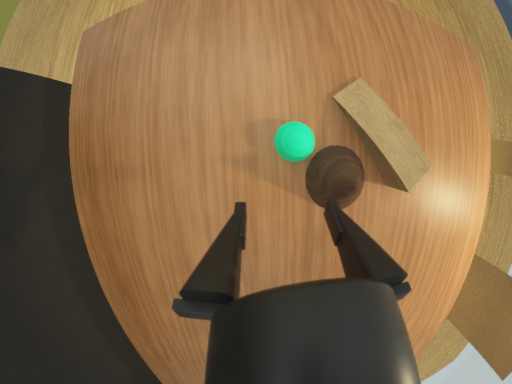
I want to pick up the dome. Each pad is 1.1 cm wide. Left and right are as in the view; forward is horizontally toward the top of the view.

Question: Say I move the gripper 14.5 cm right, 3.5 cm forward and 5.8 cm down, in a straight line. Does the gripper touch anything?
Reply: Yes

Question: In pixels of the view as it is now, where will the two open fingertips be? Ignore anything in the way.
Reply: (384, 161) and (417, 163)

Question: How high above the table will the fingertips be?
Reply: 0.5 cm
